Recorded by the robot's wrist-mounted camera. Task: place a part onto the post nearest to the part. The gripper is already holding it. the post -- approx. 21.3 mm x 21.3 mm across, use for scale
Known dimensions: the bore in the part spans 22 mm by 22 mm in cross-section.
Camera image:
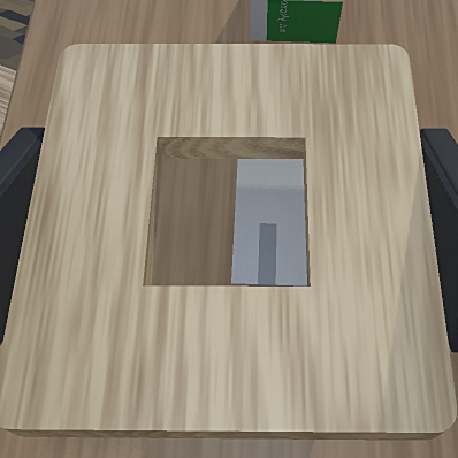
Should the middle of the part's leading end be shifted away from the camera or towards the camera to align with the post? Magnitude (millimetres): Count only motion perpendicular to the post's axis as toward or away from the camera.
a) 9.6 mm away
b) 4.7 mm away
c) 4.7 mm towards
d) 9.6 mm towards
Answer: b
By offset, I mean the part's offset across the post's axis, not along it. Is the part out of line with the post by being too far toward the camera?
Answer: Yes
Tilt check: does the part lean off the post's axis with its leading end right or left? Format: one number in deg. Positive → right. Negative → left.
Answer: +1
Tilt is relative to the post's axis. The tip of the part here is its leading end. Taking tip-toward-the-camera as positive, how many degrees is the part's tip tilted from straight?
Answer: 2 degrees
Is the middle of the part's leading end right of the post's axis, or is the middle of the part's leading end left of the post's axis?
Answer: Left
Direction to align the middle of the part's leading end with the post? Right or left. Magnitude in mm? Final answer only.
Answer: Right, 10.7 mm
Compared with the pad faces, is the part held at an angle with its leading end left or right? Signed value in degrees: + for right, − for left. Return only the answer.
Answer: 0
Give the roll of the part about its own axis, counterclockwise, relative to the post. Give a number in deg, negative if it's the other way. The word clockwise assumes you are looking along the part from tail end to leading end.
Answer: +2
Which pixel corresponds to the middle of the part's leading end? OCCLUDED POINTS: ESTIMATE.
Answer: (231, 226)
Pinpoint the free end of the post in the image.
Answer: (301, 218)
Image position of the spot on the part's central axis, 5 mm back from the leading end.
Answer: (229, 213)
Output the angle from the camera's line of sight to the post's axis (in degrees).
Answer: 20°
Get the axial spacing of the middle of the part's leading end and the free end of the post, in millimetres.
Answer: 8.2 mm
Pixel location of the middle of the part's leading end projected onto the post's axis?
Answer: (304, 199)
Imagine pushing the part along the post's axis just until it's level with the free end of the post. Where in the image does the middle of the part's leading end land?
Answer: (232, 243)
